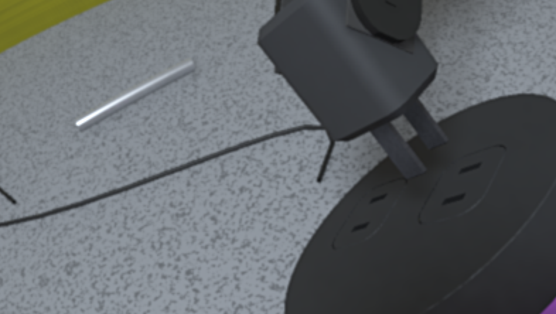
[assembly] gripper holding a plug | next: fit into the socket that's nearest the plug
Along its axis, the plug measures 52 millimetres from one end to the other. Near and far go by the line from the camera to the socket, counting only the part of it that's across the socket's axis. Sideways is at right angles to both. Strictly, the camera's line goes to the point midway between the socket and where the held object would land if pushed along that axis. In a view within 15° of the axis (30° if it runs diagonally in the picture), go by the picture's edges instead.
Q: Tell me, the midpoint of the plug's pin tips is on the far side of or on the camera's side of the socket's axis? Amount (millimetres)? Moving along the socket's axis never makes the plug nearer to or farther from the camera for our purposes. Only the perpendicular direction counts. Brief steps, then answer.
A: Tip at (428, 159), socket at (462, 183)
Gap along the axis ≈ 12.4 mm
Pushed straight in, it lands at (455, 194)
Its miss has a component of 5.5 px towards the camera
Scale that way ≈ 1.58 px/mm
Offset = 5.5 / 1.58 = 3.5 mm
So: 3.5 mm to the camera's side

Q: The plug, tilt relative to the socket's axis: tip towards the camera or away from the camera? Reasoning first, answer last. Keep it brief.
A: If it were straight, the plug would be seen about 69° from end-on
It's seen about 72° from end-on
Its rear end leans 72 - 69 = 3° away from the camera, so its tip points towards the camera
So: towards

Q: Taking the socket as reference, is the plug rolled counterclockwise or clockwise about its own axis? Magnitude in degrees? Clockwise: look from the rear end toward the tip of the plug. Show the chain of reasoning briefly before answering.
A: Across its tip, its midline runs from (420, 163) to (437, 156)
Matched to the socket, that would run from (419, 163) to (437, 156)
So it's rolled about 2° clockwise
So: 2° clockwise
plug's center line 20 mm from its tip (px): (381, 97)
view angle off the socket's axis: 66°
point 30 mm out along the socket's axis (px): (395, 96)
